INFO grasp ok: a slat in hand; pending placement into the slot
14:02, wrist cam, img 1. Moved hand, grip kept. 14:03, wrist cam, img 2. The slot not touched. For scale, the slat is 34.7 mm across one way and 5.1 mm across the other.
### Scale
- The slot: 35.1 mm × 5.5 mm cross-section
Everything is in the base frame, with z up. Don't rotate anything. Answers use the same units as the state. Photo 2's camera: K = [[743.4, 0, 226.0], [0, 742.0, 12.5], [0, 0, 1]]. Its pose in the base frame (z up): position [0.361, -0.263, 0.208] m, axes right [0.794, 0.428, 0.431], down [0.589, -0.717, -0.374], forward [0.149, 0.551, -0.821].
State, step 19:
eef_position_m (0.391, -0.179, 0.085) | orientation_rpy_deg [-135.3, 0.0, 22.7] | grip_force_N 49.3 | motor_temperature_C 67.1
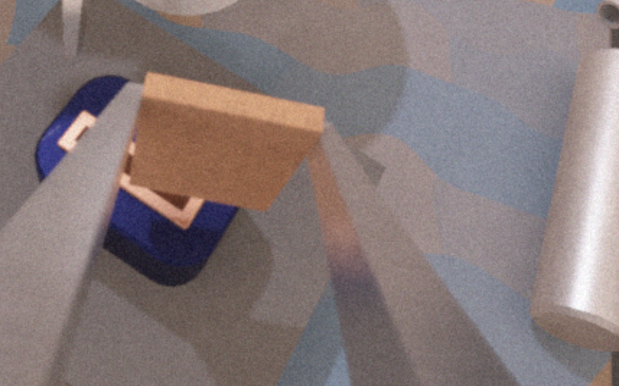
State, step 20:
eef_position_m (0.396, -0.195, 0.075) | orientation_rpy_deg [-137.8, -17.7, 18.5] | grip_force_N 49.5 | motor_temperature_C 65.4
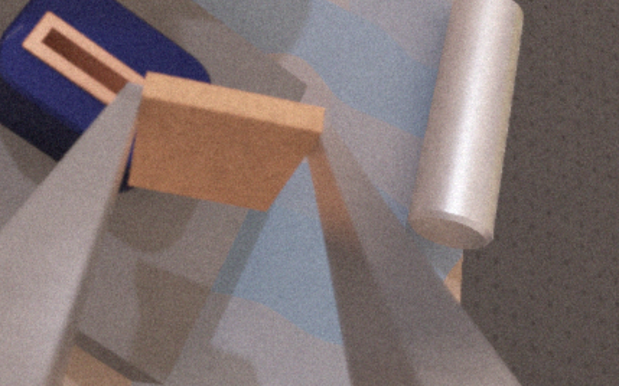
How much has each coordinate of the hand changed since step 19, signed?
(0.005, -0.016, -0.010)
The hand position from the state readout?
(0.396, -0.195, 0.075)
